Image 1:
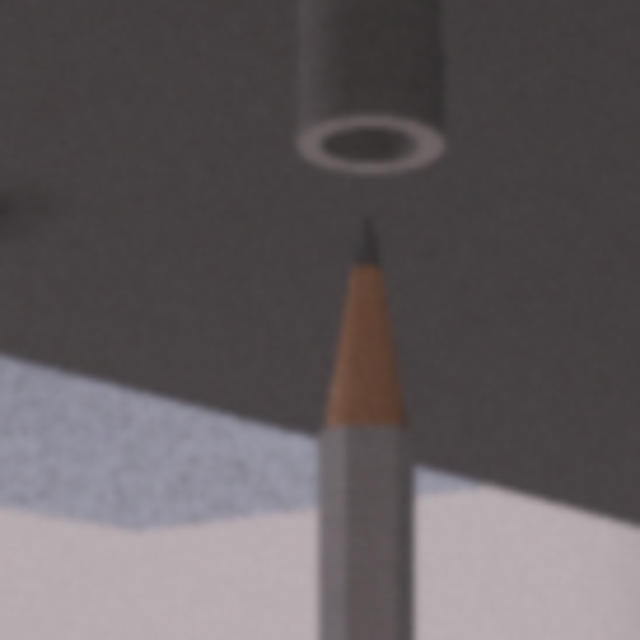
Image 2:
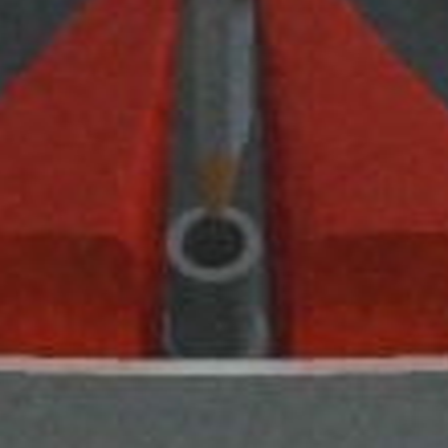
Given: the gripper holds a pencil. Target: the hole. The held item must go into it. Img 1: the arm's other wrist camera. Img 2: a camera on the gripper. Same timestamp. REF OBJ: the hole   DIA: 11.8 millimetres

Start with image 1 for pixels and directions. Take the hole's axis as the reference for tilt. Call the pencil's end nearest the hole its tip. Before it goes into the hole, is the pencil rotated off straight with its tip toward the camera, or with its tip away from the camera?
It's rotated with its tip toward the camera.
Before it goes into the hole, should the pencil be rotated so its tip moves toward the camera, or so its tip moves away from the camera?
It should be rotated so its tip moves away from the camera.
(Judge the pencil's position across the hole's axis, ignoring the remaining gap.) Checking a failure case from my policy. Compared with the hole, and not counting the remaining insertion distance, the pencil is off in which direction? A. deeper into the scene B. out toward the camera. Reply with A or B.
B
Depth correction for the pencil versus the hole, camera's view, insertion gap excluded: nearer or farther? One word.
farther
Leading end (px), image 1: [367, 218]
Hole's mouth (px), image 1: [370, 145]
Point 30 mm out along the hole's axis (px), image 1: [370, 394]
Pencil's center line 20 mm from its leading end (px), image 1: [367, 396]
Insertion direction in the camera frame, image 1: [0.00, -0.99, 0.13]
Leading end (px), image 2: [215, 234]
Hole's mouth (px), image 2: [213, 241]
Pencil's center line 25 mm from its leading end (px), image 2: [215, 131]
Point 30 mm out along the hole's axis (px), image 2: [213, 133]
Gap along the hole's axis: 11.5 mm
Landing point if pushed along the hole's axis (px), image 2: [215, 272]
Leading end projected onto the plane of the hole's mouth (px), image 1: [367, 123]
